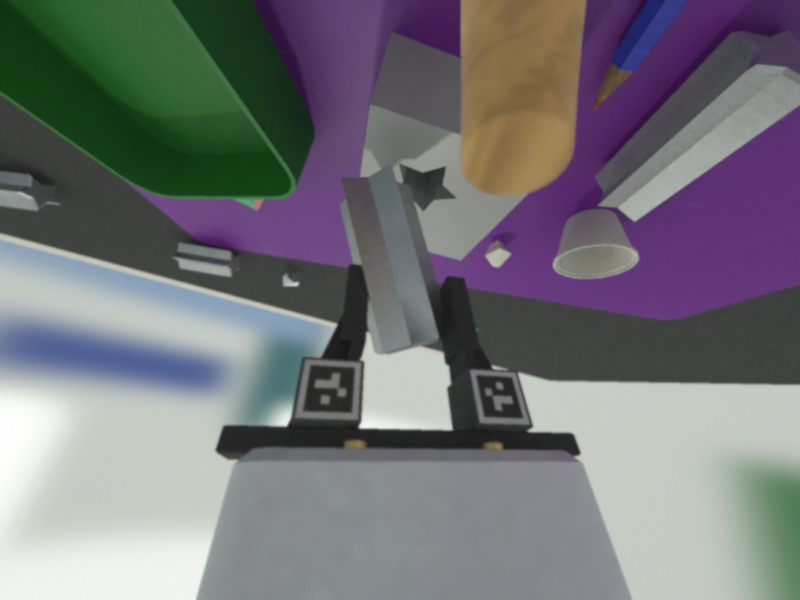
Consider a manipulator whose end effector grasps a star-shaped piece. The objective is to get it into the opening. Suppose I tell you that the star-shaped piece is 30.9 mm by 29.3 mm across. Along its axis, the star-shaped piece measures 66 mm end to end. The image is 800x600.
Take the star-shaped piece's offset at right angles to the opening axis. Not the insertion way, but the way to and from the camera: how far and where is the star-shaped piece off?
9.4 mm too close to the camera
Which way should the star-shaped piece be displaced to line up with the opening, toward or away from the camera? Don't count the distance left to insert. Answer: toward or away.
away
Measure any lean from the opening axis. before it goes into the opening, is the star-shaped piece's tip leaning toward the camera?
yes
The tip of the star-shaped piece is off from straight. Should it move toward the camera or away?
away
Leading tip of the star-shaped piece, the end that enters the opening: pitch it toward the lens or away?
Away
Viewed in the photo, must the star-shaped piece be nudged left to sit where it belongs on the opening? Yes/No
No
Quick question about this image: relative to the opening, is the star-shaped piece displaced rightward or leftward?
It's displaced leftward.
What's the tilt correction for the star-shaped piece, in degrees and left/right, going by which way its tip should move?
25° right
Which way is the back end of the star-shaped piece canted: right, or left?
It's canted right.
